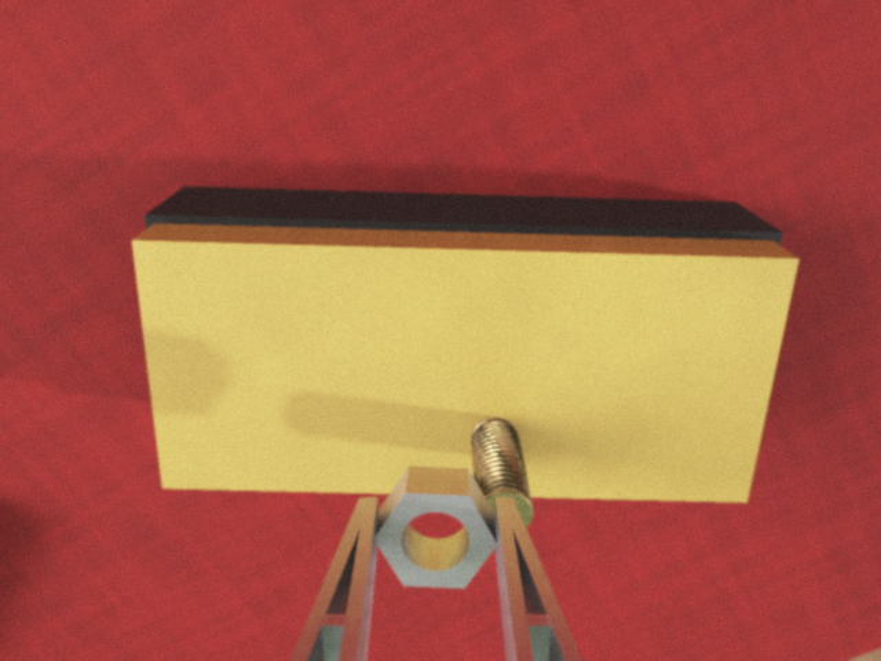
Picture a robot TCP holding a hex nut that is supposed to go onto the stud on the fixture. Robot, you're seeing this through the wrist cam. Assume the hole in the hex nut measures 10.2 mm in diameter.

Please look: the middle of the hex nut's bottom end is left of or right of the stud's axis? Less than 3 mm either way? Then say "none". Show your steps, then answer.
Leading end at [437, 511], stud at [505, 515]
Gap along the axis ≈ 7.1 mm
Pushed straight on, it lands at [437, 486]
Its miss has a component of 66.1 px left
Scale that way ≈ 5.93 px/mm
Offset = 66.1 / 5.93 = 11.1 mm
So: Left
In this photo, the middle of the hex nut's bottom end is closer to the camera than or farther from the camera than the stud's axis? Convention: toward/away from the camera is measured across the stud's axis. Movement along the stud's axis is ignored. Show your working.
Leading end at [437, 511], stud at [505, 515]
Gap along the axis ≈ 7.1 mm
Pushed straight on, it lands at [437, 486]
Its miss has a component of 33.6 px closer to the camera
Scale that way ≈ 4.99 px/mm
Offset = 33.6 / 4.99 = 6.7 mm
So: Closer
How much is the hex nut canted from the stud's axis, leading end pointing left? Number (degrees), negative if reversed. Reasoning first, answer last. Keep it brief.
Leading end at [437, 511]
10 mm back along its center line: [435, 547]
If it were straight, that would be at [437, 551]
The difference has a component of 1.6 px left
At about 6.79 px/mm, that's 1.6 / 6.79 = 0.2 mm
Its back end leans asin(0.2 / 10) = 1° that way, so its leading end points right
So: -1
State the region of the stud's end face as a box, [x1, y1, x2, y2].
[477, 491, 533, 538]
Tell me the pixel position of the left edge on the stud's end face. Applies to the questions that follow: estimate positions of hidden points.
[477, 517]
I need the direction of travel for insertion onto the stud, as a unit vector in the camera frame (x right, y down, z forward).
[0.00, -0.38, 0.92]
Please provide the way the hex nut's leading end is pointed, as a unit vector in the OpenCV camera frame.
[0.03, -0.32, 0.95]
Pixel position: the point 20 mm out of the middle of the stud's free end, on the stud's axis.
[516, 596]
